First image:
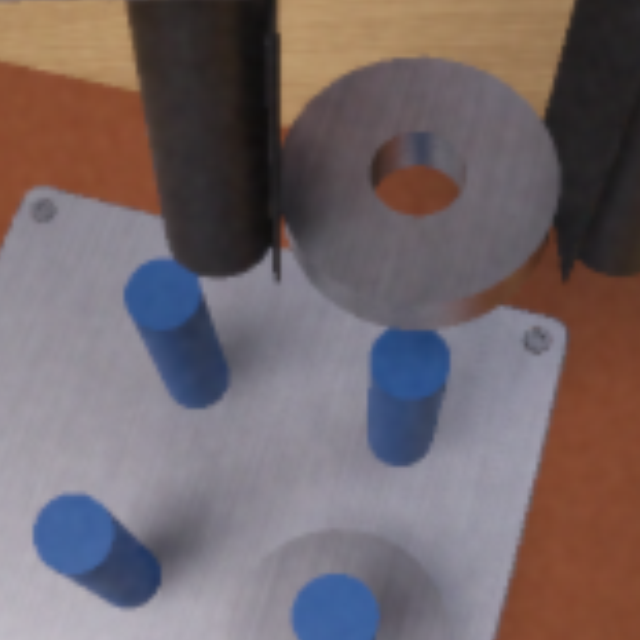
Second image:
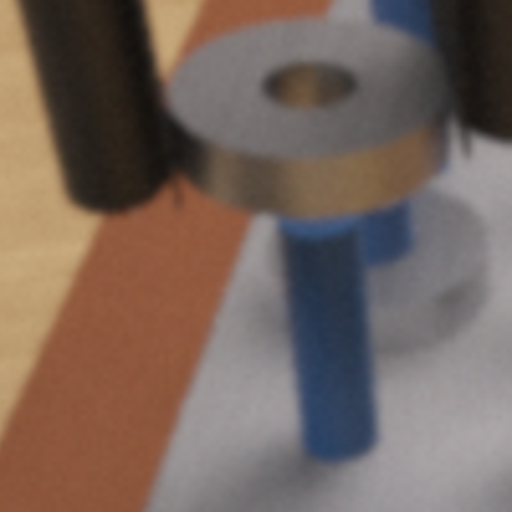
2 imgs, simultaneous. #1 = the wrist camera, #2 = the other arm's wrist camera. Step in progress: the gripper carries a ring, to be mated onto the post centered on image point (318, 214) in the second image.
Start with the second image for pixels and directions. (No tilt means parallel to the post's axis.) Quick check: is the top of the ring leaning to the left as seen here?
No.

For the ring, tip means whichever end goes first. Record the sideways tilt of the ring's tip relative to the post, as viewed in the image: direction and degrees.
Left, 3°

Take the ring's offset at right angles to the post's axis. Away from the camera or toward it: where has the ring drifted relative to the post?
Toward it

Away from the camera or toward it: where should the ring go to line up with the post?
Away from it

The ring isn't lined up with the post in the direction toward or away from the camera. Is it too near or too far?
Too near
